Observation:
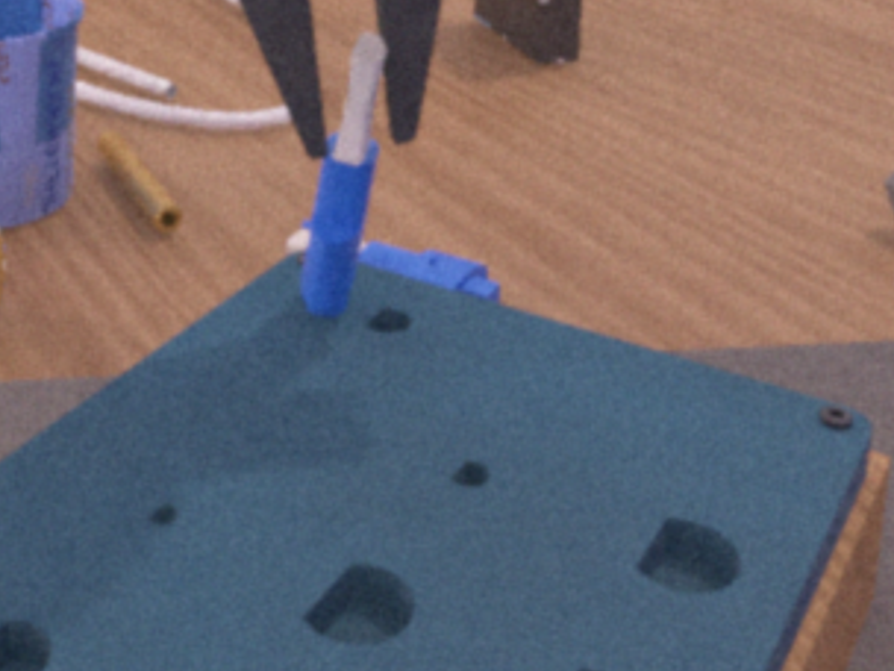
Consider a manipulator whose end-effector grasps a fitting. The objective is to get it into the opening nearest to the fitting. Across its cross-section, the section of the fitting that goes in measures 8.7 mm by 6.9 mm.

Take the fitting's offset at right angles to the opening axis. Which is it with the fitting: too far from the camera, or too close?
Too far from the camera, 4.0 mm.

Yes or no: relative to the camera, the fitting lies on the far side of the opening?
Yes

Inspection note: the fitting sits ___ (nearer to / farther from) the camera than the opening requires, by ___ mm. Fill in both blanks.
Farther from, 4.0 mm

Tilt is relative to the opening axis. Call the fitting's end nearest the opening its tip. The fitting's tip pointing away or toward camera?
away

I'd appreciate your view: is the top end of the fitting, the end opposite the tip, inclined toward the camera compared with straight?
Yes

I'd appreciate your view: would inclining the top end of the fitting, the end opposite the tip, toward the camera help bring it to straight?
No

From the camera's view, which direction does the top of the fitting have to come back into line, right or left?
Left

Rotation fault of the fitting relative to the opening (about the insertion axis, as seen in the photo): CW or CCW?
CCW

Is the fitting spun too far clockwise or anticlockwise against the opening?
anticlockwise

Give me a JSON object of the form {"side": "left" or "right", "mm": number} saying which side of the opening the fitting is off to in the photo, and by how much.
{"side": "left", "mm": 12.0}

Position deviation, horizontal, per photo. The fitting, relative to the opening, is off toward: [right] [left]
Left
